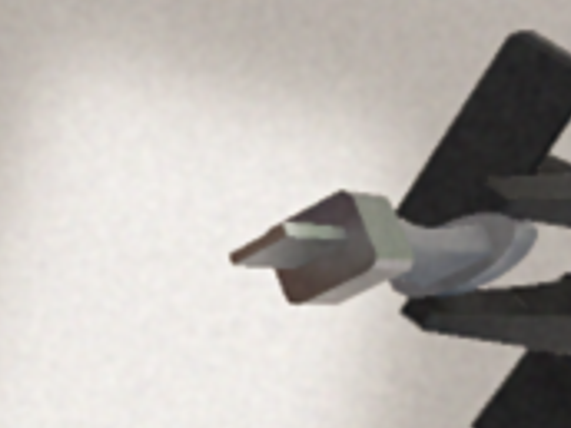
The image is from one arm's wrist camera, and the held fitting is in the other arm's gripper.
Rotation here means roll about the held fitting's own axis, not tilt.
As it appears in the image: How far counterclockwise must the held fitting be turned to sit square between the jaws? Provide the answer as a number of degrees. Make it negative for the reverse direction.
+30

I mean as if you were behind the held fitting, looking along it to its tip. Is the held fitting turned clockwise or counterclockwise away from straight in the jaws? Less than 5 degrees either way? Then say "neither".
counterclockwise
